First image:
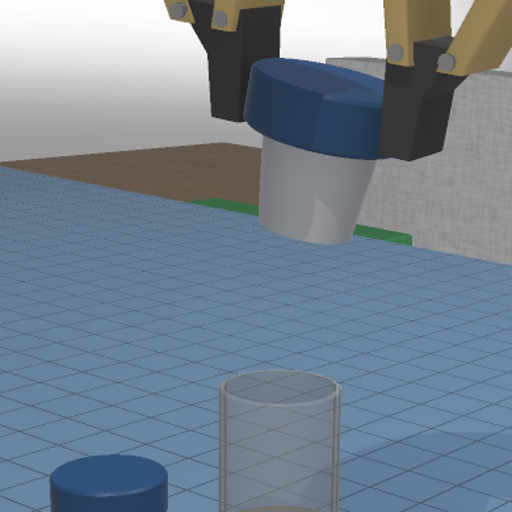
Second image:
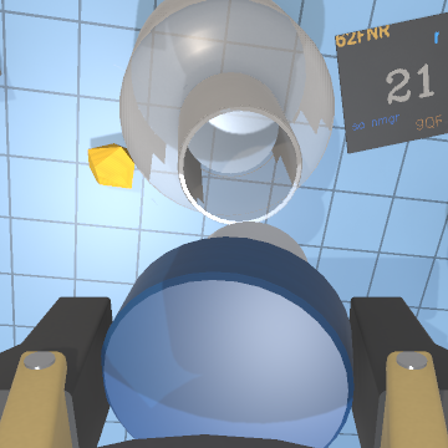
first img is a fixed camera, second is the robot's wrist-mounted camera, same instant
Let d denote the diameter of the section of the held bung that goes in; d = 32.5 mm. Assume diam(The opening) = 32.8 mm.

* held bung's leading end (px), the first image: [305, 226]
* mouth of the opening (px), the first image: [280, 386]
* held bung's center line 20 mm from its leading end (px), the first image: [318, 161]
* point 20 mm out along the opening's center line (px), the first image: [281, 320]
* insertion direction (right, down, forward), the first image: [-0.06, 0.96, 0.29]
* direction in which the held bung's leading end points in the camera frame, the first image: [-0.24, 0.90, 0.37]
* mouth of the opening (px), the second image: [240, 168]
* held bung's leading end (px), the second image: [251, 275]
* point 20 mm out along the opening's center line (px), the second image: [246, 193]
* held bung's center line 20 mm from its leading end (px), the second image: [240, 320]
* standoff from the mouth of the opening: 46 mm
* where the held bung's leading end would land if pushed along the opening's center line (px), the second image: [237, 201]
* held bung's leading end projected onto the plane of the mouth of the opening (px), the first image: [302, 379]
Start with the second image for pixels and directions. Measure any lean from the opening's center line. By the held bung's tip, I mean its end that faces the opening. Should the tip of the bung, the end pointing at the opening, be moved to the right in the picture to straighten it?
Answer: No
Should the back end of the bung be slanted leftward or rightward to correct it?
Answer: It should be slanted rightward.
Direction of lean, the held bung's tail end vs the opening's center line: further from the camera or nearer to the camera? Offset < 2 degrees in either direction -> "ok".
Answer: nearer
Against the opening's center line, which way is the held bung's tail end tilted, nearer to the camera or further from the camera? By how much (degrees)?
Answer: 3 degrees nearer
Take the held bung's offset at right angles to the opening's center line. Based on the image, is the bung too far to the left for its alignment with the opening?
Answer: Yes
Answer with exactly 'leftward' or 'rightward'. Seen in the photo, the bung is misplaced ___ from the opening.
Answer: leftward
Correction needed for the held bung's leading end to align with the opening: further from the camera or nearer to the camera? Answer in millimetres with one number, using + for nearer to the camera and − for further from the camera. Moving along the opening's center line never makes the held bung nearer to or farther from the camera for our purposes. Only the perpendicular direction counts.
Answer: 10
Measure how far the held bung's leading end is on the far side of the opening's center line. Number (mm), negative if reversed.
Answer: 10
